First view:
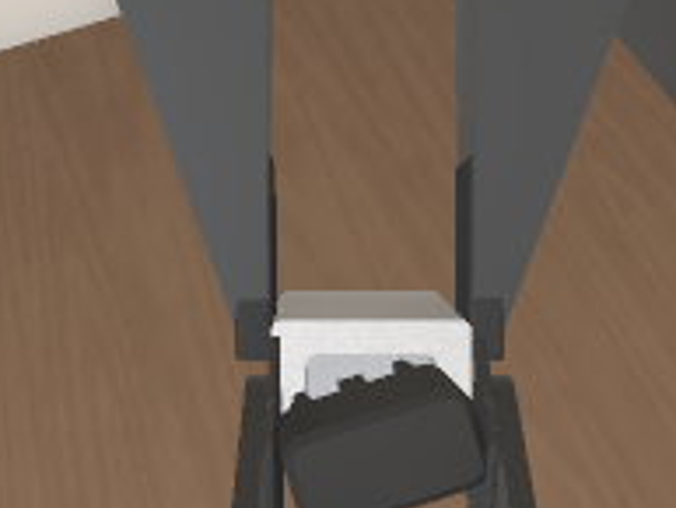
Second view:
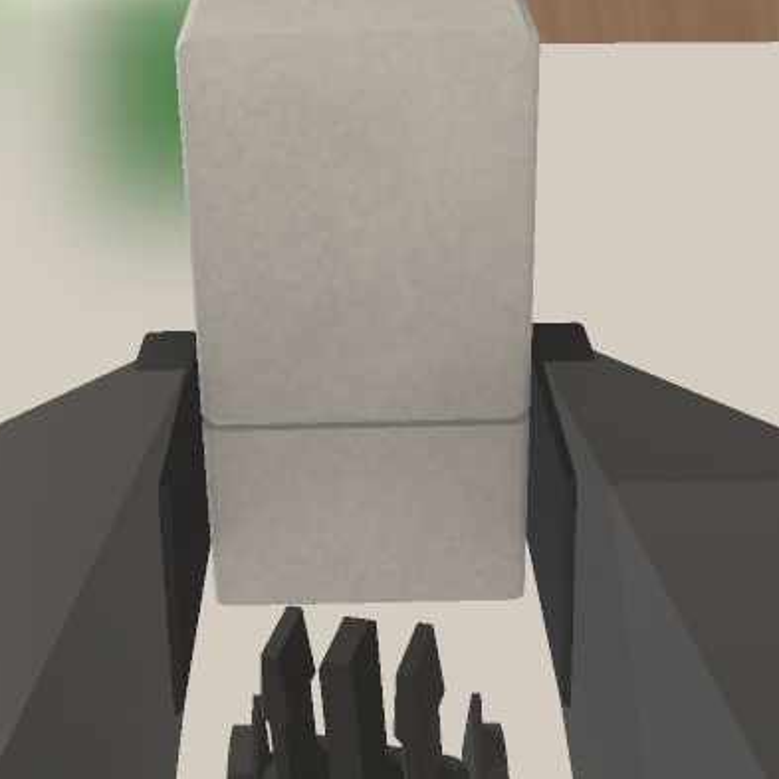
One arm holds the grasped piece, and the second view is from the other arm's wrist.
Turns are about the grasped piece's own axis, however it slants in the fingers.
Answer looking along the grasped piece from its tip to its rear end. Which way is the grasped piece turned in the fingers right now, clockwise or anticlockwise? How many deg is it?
clockwise, 17.4°
